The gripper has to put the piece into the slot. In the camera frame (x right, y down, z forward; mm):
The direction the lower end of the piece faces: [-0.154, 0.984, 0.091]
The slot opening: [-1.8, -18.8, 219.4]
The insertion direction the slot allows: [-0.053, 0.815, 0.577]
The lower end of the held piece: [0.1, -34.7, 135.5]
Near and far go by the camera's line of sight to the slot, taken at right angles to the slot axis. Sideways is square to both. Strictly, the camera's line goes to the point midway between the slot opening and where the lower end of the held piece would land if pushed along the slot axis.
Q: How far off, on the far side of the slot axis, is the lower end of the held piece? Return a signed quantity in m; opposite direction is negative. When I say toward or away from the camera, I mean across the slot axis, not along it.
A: -0.0593
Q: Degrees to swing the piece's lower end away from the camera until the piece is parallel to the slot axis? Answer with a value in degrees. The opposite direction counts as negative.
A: +30
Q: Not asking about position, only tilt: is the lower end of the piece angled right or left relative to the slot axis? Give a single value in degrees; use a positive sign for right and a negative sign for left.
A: -6
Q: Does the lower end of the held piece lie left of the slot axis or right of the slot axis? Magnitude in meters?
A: Left, 0.0001 m
